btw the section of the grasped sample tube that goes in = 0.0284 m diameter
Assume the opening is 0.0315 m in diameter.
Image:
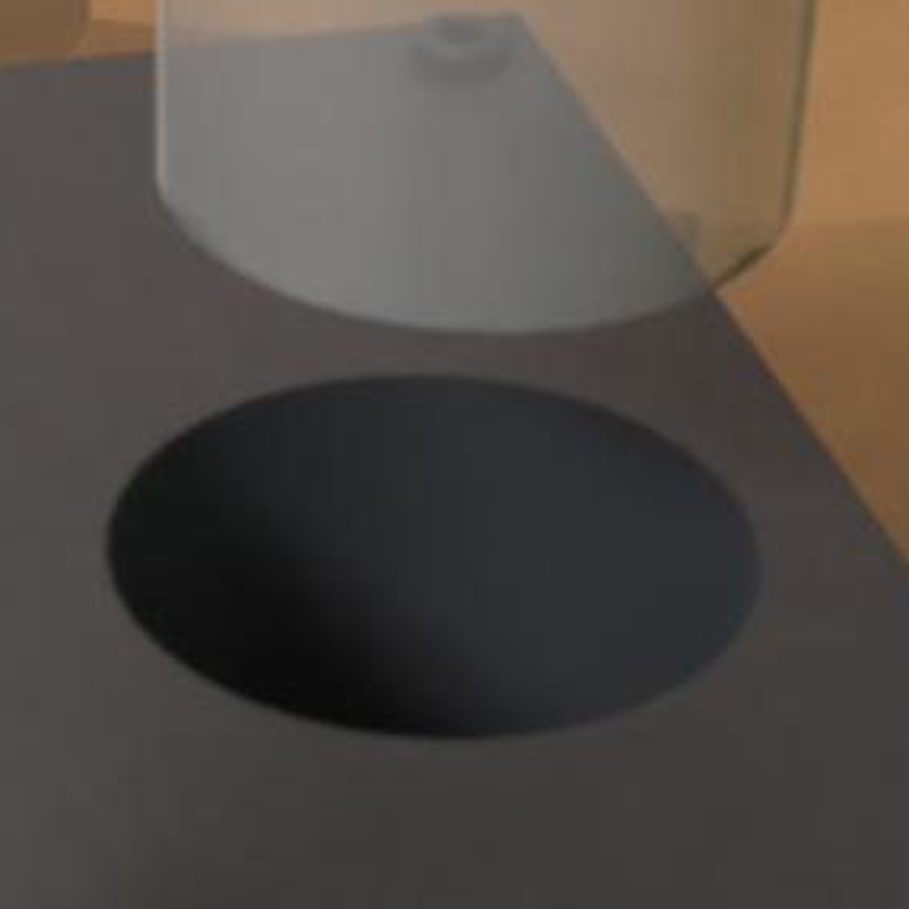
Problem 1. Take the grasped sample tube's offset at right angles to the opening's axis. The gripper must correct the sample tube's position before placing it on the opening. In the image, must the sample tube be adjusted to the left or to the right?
To the left
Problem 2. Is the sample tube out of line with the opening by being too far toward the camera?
Yes
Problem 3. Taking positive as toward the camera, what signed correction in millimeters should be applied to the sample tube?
-0.9 mm
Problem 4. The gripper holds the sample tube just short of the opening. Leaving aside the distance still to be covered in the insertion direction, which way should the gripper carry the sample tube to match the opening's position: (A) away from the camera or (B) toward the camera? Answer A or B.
A
